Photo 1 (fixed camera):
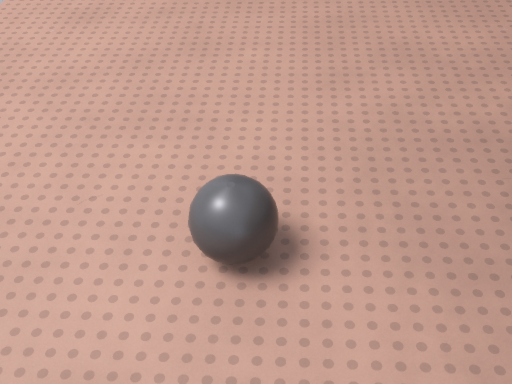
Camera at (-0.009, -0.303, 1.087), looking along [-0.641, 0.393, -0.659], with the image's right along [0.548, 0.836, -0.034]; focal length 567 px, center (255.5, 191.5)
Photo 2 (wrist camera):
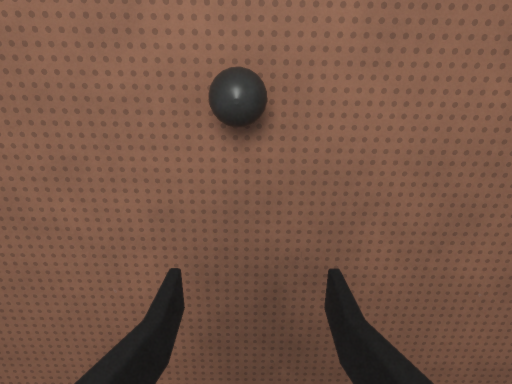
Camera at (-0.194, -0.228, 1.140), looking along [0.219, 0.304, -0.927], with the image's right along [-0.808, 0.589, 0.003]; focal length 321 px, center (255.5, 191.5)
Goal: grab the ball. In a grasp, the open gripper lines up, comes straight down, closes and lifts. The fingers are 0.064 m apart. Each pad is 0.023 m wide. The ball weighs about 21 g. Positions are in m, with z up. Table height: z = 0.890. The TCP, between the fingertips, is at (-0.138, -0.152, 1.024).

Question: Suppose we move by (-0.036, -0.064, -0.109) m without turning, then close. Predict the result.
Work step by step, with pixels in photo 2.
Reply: Open fingertips: (194, 96) and (288, 96)
Their height above the table: 0.025 m
Way in: clear.
The fingers overlap it by 0.016 m from their tips.
Width at the pads: 0.038 m
Once gripped, the pads press on it about 10° from head-on.
Weight: about 21 g
Center of mass: (238, 97), 0.001 m horizontally from the middle of where it's gripped
The pads can hold that.
Answer: It's held firmly, and lifts cleanly.

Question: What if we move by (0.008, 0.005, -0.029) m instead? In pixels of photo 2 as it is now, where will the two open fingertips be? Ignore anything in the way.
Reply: (189, 267) and (307, 267)

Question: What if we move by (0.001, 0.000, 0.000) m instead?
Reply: (181, 291) and (323, 291)

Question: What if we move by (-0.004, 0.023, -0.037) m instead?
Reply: (228, 269) and (339, 269)

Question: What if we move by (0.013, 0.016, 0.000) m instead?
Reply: (183, 324) and (319, 325)

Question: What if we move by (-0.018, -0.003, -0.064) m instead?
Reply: (223, 204) and (327, 204)

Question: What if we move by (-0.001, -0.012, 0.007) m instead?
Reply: (162, 280) and (316, 280)
